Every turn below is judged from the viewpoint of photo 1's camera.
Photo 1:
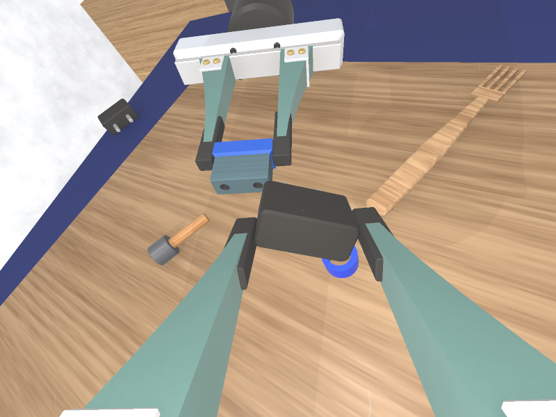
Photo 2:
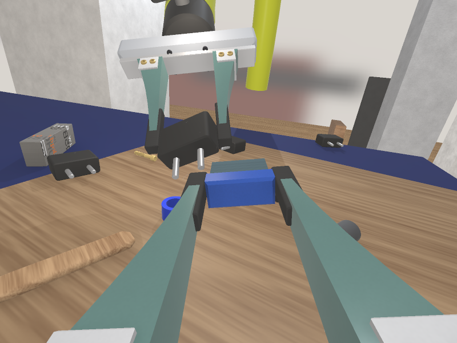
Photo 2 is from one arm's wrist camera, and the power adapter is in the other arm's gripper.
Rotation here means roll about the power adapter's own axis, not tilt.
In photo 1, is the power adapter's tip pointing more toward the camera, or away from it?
Away
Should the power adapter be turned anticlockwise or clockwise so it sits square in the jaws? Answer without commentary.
Anticlockwise
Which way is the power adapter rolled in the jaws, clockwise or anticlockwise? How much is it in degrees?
19° clockwise
